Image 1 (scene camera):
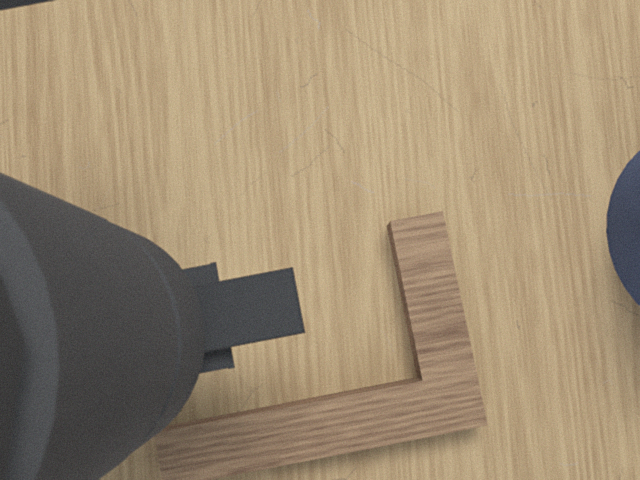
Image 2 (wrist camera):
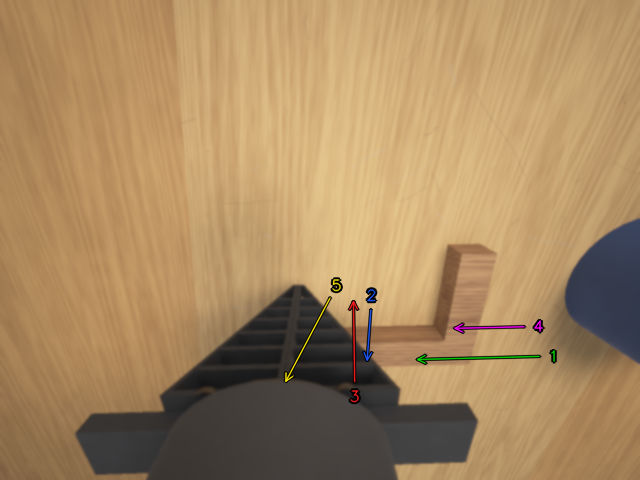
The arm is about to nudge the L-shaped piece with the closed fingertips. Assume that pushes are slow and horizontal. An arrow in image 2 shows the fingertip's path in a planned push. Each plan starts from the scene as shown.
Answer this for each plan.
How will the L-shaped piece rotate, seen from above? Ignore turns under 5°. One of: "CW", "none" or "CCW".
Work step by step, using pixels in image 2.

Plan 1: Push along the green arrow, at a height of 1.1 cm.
Center of mass: (404, 329)
Path: (539, 356) to (417, 359)
Looking along the push, its line passes 2.2 cm left of the center of mass.
Pushing on the left turns it clockwise.
Answer: CW

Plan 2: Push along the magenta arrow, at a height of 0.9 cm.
Center of mass: (404, 329)
Path: (524, 326) to (454, 328)
Looking along the push, its line passes 0.1 cm right of the center of mass.
That leaves almost no lever to turn it.
Answer: none
